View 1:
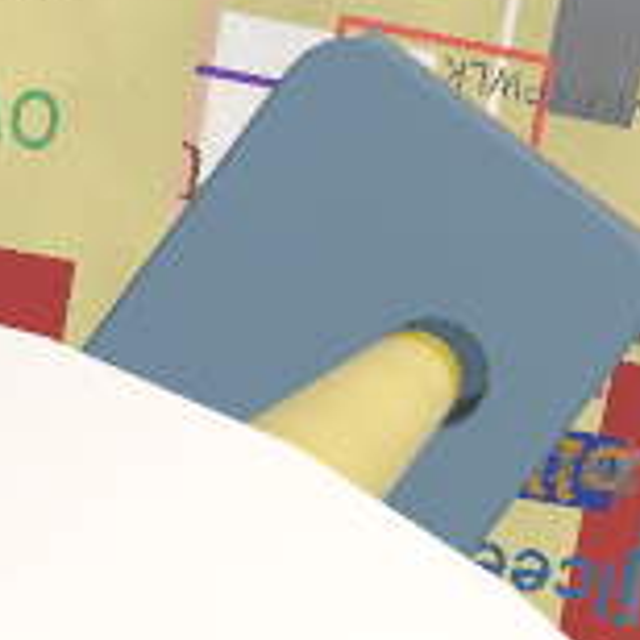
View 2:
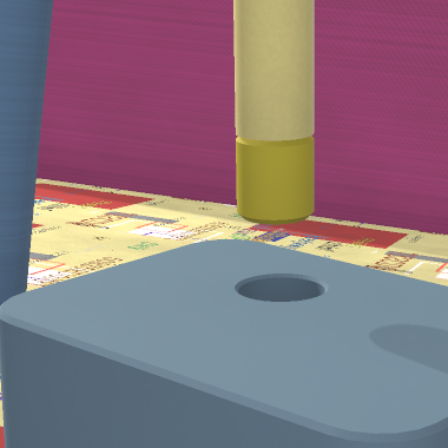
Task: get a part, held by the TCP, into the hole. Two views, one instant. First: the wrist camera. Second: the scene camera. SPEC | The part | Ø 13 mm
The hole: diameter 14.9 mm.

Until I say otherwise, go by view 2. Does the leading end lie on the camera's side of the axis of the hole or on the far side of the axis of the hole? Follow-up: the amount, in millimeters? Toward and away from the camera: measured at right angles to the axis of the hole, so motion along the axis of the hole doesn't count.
camera's side, 1.3 mm
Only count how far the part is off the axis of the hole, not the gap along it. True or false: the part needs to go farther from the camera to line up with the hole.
True
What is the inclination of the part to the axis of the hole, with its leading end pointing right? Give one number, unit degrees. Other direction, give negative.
0
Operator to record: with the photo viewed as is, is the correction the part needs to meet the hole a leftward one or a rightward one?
Rightward
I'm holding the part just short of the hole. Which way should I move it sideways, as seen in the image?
Right.
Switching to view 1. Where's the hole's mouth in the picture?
[431, 376]
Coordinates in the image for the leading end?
[411, 379]
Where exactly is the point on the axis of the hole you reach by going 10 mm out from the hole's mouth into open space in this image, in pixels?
[423, 383]
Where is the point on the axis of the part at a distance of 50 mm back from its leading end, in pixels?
[360, 426]
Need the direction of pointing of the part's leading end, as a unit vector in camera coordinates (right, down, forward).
[0.01, -0.08, 1.00]
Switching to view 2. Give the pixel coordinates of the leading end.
[275, 216]
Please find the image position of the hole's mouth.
[281, 287]
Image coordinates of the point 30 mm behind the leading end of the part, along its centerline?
[273, 37]
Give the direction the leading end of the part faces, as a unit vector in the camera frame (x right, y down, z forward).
[0.01, 0.97, 0.25]
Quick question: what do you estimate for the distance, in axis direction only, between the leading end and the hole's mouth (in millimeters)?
12.9 mm
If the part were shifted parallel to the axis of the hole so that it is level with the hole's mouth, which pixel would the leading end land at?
[276, 289]
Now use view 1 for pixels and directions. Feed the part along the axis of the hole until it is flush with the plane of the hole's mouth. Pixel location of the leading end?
[421, 370]
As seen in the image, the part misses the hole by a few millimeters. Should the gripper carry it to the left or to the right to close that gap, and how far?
To the right, 1.3 mm
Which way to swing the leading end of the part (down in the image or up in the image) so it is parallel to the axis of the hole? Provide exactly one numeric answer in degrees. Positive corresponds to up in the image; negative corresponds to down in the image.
0
